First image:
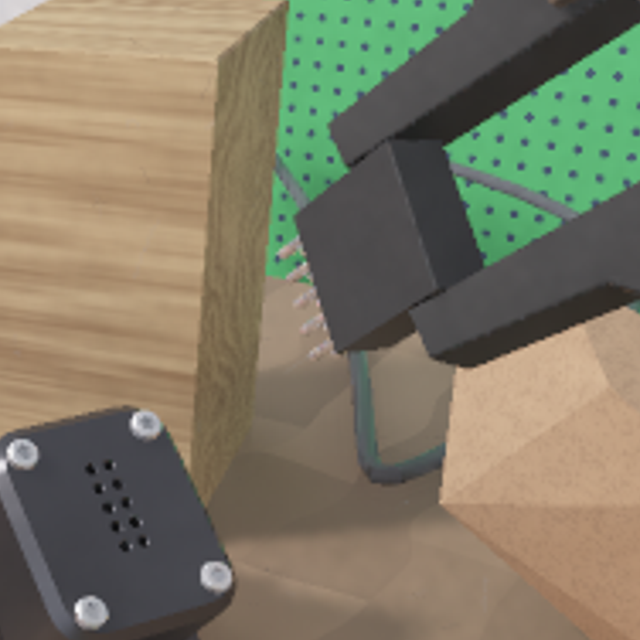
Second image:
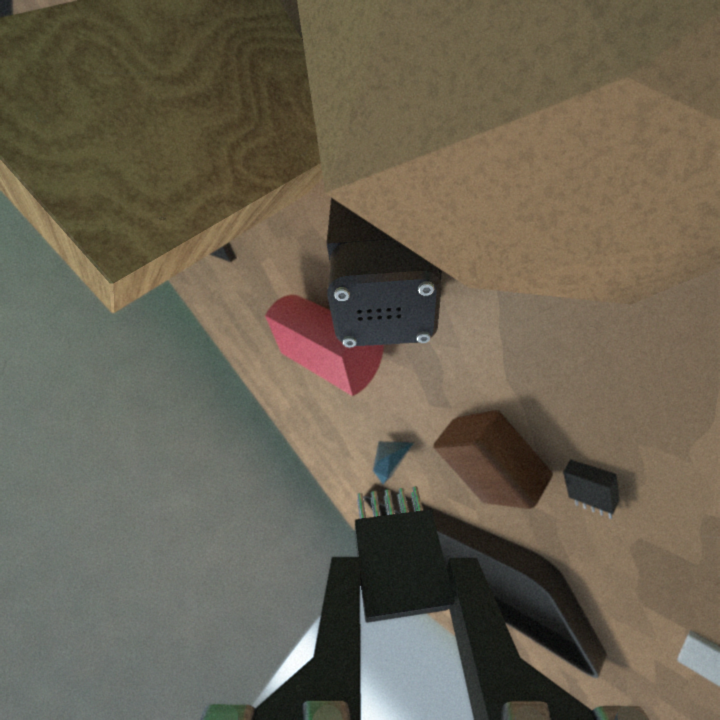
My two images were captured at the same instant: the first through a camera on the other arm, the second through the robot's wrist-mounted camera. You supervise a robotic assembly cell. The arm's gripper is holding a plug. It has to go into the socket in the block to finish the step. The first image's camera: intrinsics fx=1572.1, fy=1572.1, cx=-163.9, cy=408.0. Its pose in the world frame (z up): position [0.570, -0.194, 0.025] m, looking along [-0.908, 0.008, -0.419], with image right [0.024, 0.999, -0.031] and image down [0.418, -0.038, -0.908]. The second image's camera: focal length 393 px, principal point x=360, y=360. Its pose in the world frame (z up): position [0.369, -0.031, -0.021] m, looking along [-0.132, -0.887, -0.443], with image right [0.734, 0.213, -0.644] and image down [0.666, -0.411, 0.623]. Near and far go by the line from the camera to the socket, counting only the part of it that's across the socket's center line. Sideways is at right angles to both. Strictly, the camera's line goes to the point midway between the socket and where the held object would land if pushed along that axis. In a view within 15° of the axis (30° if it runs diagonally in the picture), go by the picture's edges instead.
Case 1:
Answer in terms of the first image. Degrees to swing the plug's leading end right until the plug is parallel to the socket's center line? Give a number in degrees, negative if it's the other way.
7
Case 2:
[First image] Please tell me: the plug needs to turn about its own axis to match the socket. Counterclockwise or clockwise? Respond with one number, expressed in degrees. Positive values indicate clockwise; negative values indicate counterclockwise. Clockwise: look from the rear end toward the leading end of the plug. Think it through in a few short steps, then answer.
Across its leading end, its midline runs from x=292, y=249 to x=326, y=359
Matched to the socket, that would run from x=287, y=250 to x=331, y=358
So it's rolled about 6° clockwise
So: -6
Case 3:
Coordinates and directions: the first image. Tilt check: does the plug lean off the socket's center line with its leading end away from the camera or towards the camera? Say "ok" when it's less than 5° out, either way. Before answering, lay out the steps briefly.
If it were straight, the plug would be seen about 44° from end-on
It's seen about 41° from end-on
Its rear end leans 44 - 41 = 3° towards the camera, so its leading end points away from the camera
So: ok
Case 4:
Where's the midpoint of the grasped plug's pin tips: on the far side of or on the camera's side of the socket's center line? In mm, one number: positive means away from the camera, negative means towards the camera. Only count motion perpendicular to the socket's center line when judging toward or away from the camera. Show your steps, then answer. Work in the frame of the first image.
The first image: leading end at x=309, y=303, socket at x=117, y=505
The second image: leading end at x=387, y=493, socket at x=379, y=314
Let g be the gap along the axis, d the offset away from the first image's camera, and s the offset to the right in the first image
s ≈ -0.4 mm
In the first image it looks 35.4 mm out along the axis: 0.56 g + 0.83 d = 35.4
In the second image it looks 45.3 mm out along the axis: 0.69 g - 0.64 d - 0.34 s = 45.3
Solving: g = 64.6 mm, d = -0.9 mm
So: -0.9
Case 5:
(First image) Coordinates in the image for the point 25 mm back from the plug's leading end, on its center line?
x=433, y=217
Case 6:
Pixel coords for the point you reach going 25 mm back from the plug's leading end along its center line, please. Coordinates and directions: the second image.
x=407, y=607
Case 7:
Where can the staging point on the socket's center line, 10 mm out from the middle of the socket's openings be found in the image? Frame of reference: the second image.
x=380, y=334
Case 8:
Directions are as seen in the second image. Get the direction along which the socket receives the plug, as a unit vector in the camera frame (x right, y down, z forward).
[0.00, -0.77, 0.64]
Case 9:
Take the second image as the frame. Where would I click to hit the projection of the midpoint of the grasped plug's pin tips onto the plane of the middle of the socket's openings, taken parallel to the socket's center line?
x=379, y=316
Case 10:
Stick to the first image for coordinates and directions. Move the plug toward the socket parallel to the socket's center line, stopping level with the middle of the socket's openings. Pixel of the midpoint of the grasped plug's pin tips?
x=112, y=506
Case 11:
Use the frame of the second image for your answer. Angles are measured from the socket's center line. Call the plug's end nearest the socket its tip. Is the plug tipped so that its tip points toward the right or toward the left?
Its tip points toward the left.
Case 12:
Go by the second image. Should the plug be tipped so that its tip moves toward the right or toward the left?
Its tip should move toward the right.
